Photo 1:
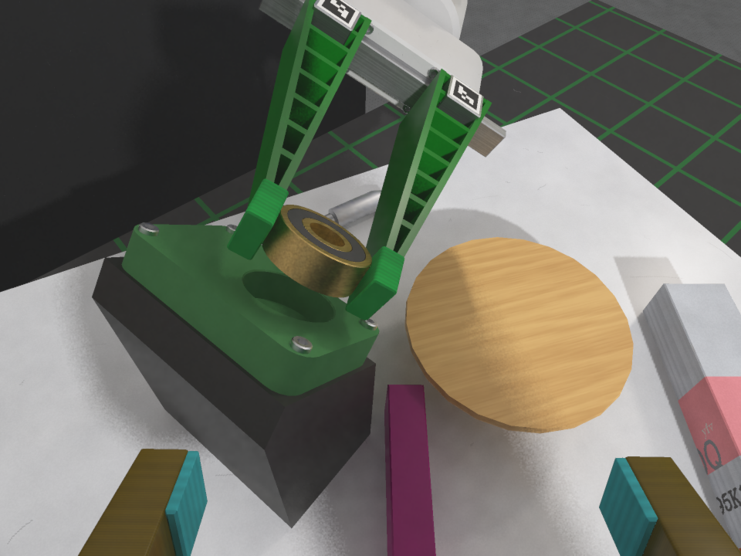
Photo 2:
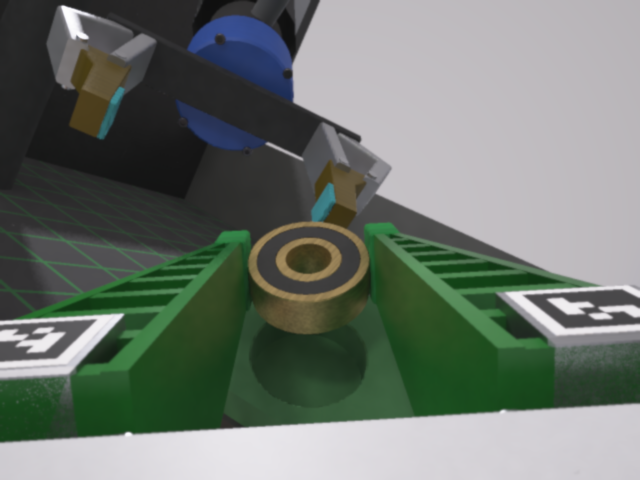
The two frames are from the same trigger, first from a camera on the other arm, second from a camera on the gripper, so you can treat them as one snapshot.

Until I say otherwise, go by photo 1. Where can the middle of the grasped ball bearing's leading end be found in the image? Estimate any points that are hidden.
x=308, y=264
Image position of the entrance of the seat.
x=290, y=294
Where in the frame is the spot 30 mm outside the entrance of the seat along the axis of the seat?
x=325, y=216
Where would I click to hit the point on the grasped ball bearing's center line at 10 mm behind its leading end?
x=324, y=239
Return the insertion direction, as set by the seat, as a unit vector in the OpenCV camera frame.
[-0.42, 0.86, 0.29]
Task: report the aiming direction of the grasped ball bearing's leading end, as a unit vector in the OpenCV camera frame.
[-0.53, 0.79, 0.33]
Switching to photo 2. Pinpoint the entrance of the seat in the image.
x=309, y=354
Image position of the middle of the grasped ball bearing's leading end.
x=310, y=289
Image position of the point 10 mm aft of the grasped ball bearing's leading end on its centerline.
x=308, y=263
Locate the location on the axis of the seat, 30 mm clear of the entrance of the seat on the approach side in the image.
x=317, y=283
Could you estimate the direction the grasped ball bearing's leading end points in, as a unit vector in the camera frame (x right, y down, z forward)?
[0.03, 0.77, 0.63]
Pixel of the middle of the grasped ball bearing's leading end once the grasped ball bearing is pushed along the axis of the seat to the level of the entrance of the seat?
x=306, y=326
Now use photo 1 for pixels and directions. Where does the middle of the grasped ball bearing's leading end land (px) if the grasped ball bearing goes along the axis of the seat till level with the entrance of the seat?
x=289, y=307
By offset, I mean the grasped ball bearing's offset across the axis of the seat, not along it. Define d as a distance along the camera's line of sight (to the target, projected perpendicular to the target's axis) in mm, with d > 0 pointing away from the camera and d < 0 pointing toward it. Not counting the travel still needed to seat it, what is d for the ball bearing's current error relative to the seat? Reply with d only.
-10.2
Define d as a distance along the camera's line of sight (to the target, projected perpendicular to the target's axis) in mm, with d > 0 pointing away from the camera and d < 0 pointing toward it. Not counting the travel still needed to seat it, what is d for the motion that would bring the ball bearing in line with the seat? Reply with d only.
10.2
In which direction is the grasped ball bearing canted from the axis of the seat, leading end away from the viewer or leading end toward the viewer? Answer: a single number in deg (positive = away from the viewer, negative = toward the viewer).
3
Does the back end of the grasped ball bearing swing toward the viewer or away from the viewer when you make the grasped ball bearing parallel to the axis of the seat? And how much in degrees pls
away, 3 deg
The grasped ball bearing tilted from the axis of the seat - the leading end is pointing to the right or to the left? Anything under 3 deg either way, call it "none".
left
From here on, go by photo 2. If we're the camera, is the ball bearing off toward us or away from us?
away from us
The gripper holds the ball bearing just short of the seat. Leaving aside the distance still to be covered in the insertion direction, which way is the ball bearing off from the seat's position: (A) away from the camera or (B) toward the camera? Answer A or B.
A
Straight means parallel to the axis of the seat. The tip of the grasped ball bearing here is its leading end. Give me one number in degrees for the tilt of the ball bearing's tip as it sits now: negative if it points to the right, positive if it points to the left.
-7°
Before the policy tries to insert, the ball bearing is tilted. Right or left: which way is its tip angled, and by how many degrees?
Right, 7 degrees
